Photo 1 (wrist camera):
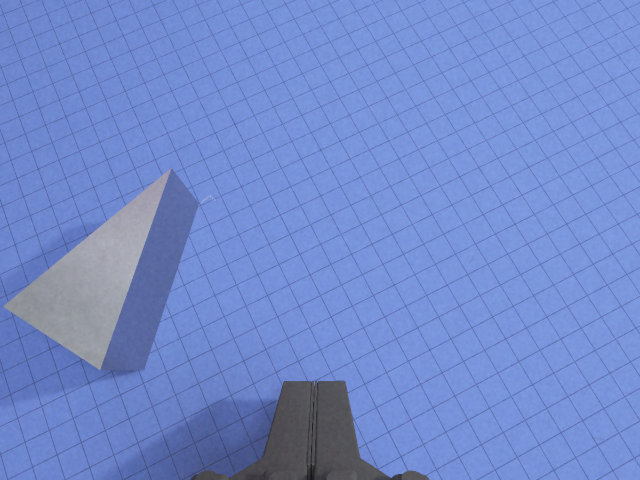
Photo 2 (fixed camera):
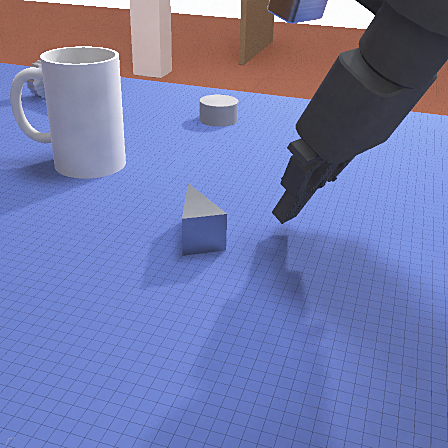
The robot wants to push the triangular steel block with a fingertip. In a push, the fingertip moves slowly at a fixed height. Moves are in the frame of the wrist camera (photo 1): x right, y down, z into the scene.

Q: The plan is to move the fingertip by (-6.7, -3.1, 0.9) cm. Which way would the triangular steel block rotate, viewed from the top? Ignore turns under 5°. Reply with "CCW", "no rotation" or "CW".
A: CW
